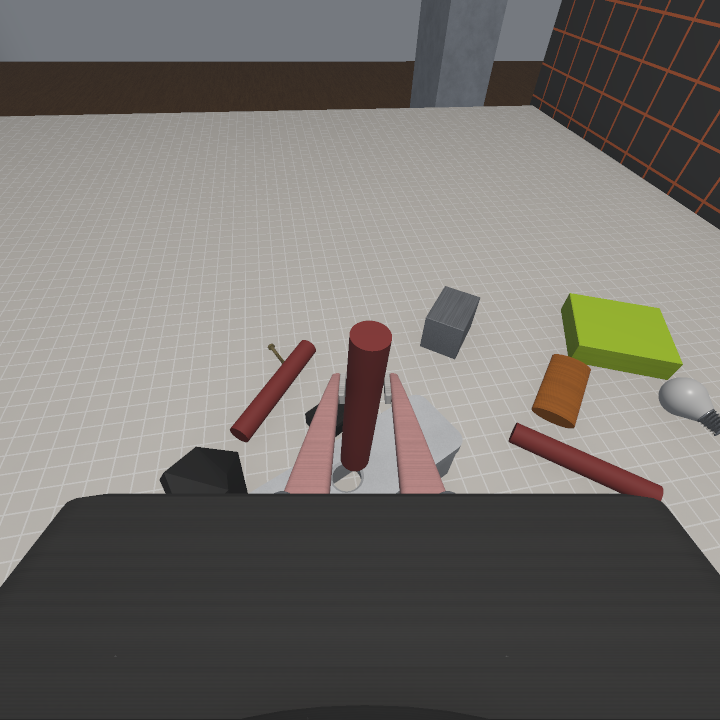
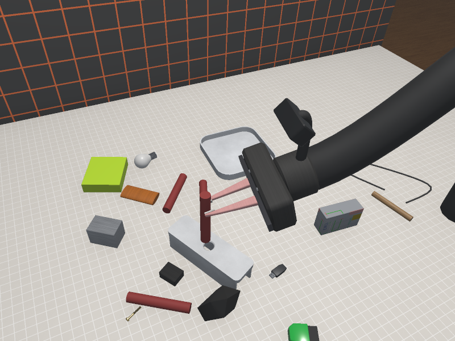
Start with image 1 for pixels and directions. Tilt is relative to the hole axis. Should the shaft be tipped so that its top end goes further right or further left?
left
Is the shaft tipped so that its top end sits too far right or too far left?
right
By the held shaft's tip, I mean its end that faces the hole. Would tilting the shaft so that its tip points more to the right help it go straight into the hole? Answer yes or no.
yes
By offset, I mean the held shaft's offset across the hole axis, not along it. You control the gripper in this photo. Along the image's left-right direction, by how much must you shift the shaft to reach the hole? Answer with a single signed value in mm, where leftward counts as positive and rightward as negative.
+4 mm
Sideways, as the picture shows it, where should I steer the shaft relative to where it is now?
Further left
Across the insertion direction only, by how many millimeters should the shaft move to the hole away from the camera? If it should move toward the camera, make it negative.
-4 mm
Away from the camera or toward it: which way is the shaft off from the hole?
away
